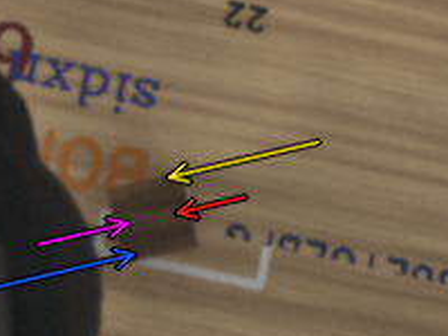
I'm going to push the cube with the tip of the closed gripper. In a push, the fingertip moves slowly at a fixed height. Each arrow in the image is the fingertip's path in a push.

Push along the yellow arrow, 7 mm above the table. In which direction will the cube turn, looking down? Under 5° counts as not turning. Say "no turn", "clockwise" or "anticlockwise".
anticlockwise
